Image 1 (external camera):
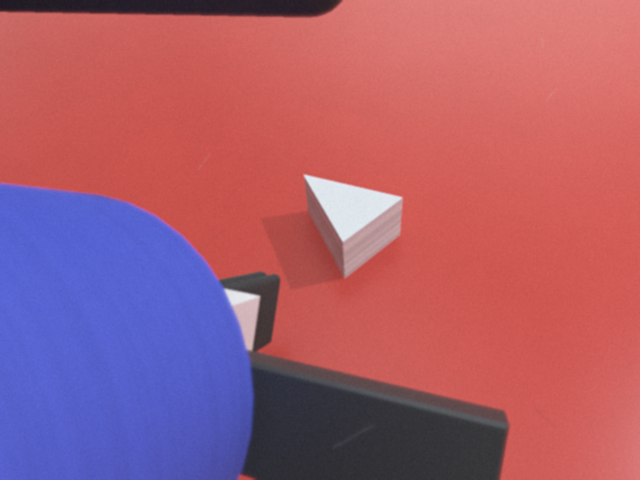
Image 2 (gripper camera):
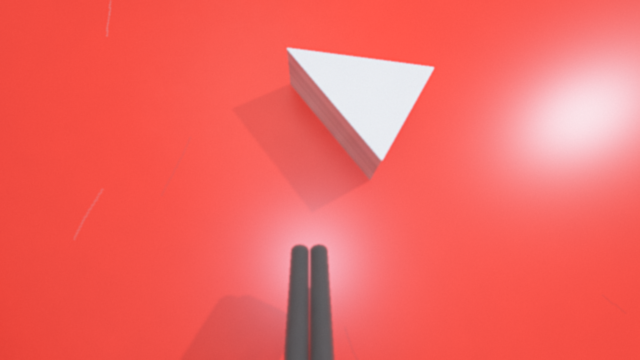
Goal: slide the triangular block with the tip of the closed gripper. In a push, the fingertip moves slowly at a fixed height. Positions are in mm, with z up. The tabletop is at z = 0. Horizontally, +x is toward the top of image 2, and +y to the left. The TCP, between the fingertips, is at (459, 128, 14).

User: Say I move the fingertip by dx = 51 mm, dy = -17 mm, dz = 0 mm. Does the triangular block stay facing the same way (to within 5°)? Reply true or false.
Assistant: false

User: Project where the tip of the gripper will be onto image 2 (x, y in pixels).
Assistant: (372, 90)

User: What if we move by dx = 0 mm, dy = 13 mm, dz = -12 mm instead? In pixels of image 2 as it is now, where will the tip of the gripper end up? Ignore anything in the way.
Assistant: (263, 277)

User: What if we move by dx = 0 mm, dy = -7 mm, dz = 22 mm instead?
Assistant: (344, 274)

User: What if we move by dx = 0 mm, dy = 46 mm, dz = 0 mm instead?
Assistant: (118, 277)

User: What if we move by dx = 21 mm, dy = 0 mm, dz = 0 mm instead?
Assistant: (311, 194)
